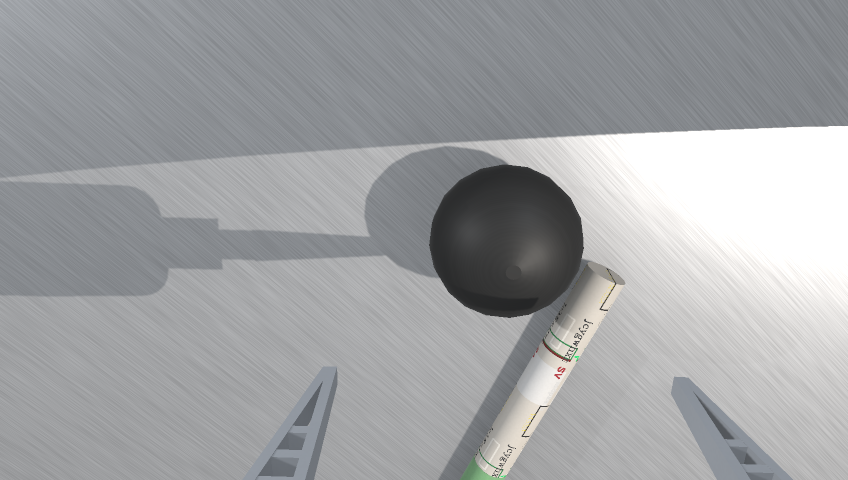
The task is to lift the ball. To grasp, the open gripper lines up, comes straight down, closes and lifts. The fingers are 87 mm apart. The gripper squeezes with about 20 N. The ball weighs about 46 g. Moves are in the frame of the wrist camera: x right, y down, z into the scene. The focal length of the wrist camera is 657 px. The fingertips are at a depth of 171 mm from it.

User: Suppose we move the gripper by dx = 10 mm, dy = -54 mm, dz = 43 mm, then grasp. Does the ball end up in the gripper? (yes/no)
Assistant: no
